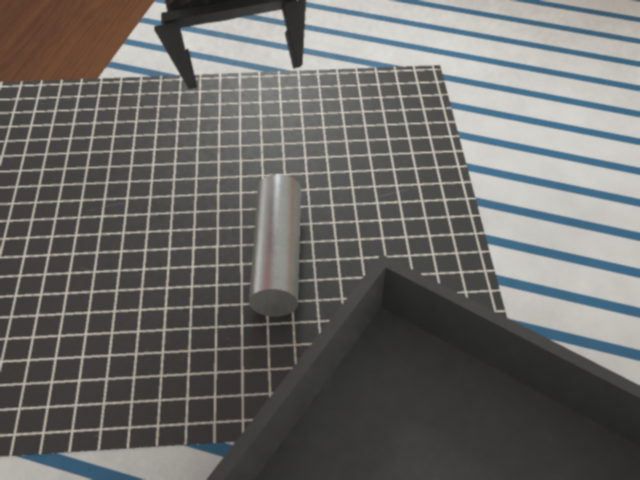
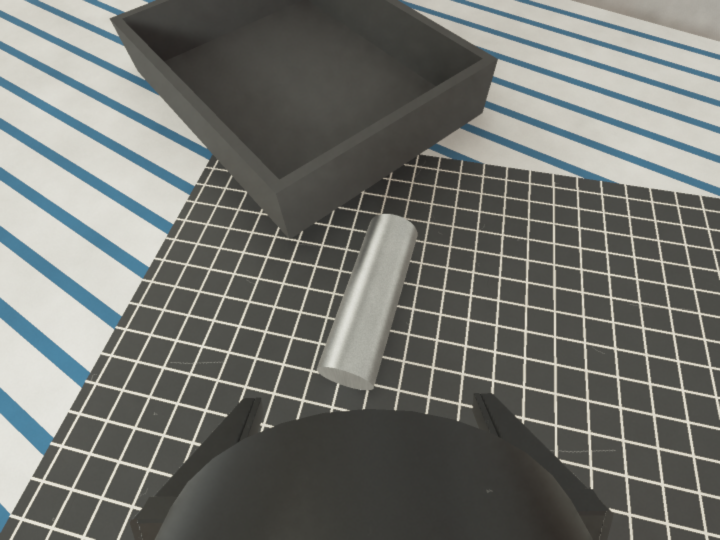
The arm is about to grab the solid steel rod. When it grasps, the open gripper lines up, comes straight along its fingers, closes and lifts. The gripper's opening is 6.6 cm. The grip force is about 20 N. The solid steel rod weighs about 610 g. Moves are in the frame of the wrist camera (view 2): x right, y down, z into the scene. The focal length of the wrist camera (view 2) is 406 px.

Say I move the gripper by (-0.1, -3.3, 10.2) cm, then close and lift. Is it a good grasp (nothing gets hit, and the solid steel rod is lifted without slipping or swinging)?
No.

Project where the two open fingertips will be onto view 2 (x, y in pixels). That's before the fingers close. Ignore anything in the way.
(304, 287) and (421, 284)

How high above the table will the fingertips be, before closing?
2.6 cm
